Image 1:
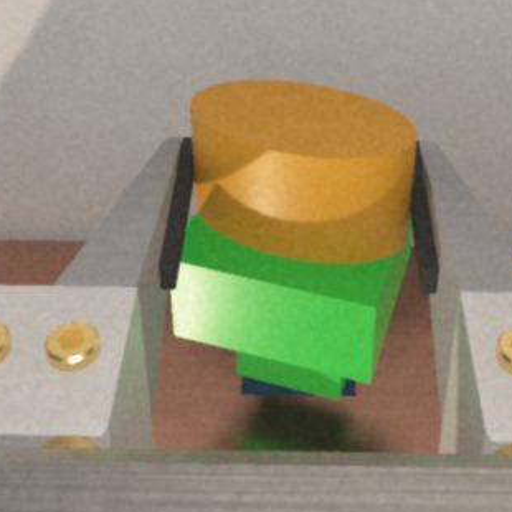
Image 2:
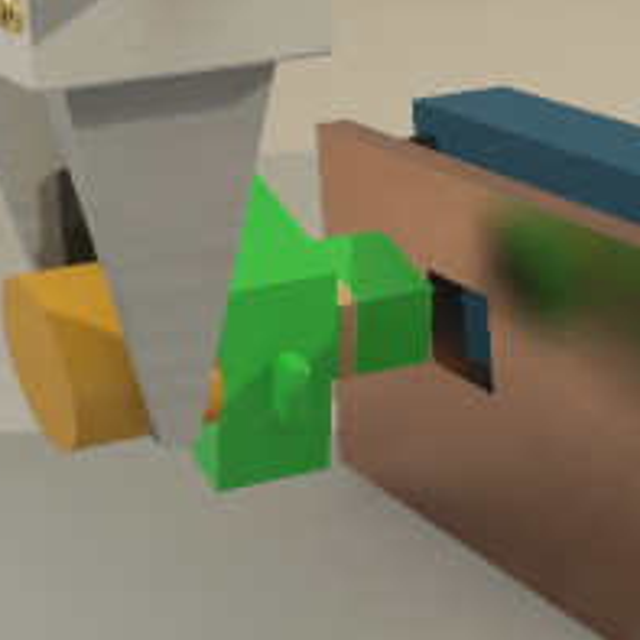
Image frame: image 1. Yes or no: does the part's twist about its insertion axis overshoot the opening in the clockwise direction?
Yes

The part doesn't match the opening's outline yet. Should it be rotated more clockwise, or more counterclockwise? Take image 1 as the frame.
It should be rotated more counterclockwise.

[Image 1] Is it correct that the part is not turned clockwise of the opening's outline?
No

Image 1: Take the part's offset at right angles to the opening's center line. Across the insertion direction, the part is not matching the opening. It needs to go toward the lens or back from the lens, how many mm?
Back from the lens, 6.1 mm.

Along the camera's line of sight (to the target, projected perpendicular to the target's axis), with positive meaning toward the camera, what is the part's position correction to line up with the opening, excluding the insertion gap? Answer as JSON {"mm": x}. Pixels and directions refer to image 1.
{"mm": -6.1}

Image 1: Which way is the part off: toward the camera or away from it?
Toward the camera, 6.1 mm.

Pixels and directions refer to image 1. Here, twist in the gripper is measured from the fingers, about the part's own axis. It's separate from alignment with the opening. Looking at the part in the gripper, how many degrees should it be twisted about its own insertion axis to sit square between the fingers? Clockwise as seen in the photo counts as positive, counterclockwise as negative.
-16.6°

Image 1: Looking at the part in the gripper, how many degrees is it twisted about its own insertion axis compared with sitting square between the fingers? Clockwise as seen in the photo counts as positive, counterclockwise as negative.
16.6°

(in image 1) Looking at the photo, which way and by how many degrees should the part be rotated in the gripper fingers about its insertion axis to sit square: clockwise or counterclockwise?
counterclockwise, 16.6°
